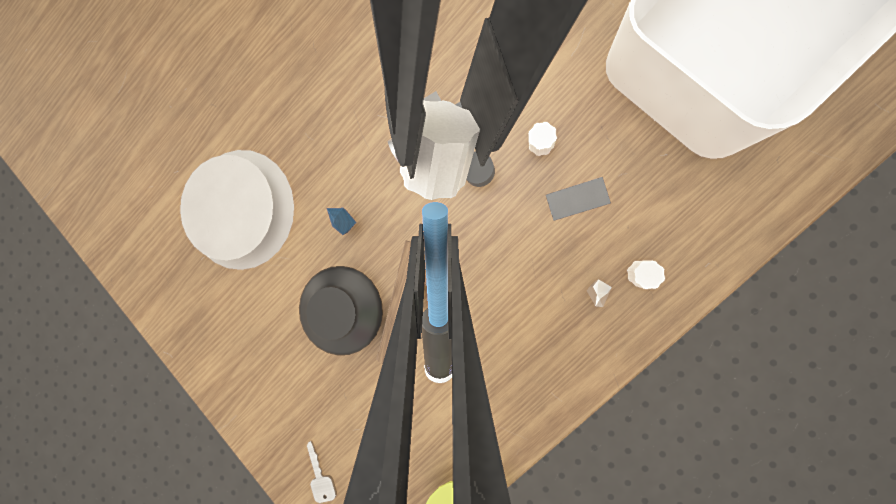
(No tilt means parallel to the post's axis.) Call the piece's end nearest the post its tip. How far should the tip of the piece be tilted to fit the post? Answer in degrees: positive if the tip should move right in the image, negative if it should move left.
+10°
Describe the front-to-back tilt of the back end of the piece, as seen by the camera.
Leaning toward the camera
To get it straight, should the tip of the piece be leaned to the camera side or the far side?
Lean it 4° to the camera side.
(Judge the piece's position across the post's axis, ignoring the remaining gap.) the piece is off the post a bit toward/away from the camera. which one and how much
away, 4.5 mm
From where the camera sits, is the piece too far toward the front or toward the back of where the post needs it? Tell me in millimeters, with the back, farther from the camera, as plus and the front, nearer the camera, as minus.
+4.5 mm
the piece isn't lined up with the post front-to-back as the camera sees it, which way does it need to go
forward, toward the camera
